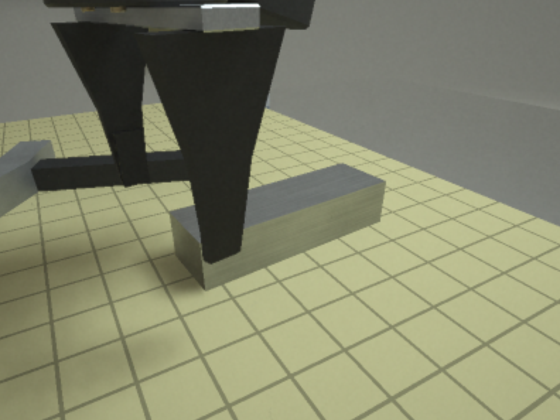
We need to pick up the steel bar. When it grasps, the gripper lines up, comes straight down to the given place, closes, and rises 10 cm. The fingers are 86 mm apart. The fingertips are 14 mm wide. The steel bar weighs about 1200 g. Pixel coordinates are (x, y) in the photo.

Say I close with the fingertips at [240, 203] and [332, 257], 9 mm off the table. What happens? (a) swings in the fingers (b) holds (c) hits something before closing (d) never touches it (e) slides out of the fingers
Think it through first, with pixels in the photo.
Way in: clear.
The fingers overlap it by 21 mm from their tips.
Width at the pads: 40 mm
Once gripped, the pads press on it about 5° from head-on.
Weight: about 1200 g
Center of mass: [284, 217], 3 mm horizontally from the middle of where it's gripped
The pads can hold that.
Answer: b
